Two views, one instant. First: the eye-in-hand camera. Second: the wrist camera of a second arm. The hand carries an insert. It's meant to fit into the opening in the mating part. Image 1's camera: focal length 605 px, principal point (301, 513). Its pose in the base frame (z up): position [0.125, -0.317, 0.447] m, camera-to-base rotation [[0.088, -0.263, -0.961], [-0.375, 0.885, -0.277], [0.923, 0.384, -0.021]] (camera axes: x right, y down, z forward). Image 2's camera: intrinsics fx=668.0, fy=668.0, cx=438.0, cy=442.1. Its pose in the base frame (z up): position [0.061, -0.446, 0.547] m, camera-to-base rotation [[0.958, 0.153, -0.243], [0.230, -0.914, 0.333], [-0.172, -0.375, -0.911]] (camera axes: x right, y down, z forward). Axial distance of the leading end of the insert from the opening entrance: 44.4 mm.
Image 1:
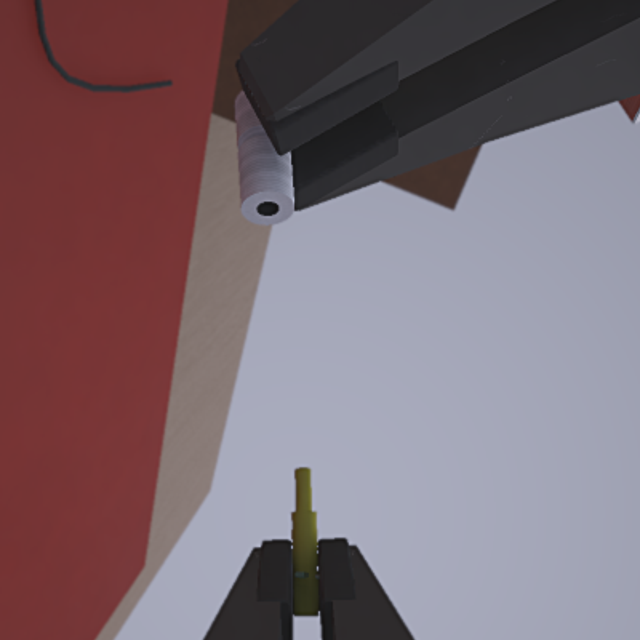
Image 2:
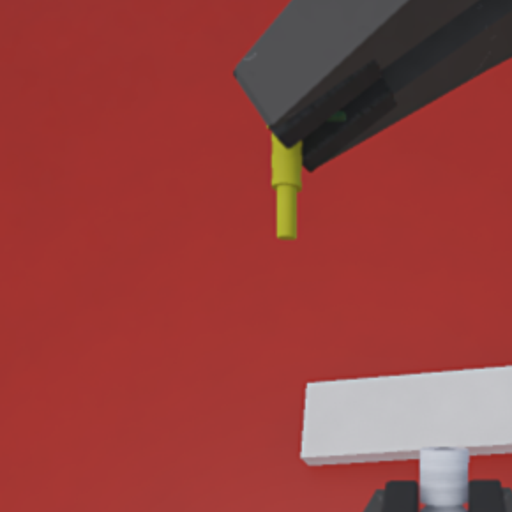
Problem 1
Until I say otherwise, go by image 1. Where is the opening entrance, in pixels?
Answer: (267, 208)

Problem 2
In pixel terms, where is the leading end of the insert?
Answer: (302, 468)

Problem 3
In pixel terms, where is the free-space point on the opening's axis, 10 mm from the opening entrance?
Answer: (271, 257)

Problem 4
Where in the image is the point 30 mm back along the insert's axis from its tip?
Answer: (306, 596)

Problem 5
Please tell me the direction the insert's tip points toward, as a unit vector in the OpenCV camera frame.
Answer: [-0.03, -0.99, 0.13]

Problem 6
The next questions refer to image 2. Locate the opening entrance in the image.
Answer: (444, 448)

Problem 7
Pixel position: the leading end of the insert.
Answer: (286, 238)

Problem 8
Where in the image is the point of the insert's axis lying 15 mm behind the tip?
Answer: (287, 166)

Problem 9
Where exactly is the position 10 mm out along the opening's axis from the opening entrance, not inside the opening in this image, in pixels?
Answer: (444, 402)

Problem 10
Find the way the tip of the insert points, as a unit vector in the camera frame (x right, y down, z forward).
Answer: [-0.01, 1.00, 0.04]

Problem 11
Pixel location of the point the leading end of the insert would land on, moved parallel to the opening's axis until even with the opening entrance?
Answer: (289, 447)

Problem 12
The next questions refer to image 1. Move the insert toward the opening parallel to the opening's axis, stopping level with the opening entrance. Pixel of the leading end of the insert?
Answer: (290, 293)

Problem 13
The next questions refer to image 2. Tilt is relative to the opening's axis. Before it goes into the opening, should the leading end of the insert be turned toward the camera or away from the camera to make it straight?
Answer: away

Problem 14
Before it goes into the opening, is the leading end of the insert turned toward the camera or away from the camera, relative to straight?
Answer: toward

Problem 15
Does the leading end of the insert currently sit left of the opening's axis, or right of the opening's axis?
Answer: Left

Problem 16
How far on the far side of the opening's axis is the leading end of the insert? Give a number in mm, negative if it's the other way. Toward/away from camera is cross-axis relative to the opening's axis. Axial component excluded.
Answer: 5

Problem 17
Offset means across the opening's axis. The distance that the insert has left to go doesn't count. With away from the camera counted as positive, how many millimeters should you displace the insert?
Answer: -5 mm

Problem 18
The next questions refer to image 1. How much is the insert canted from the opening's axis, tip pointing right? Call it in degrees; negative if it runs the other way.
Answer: 3

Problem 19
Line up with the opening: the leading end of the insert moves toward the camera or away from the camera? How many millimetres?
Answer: Toward, 33 mm

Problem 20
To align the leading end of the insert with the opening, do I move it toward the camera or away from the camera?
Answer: Toward
